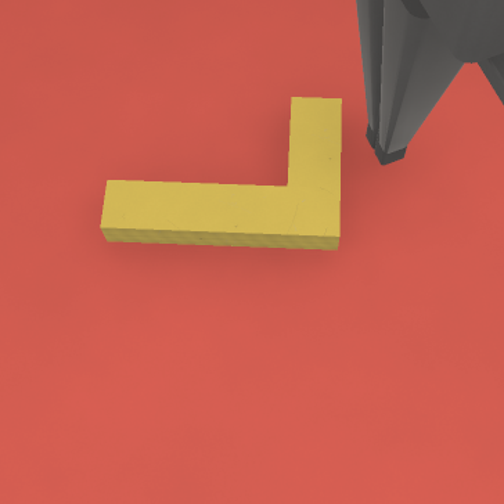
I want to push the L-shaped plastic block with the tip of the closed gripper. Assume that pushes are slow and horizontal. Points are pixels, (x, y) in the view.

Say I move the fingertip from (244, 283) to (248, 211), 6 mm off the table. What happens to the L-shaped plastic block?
It slides along with almost no turn.
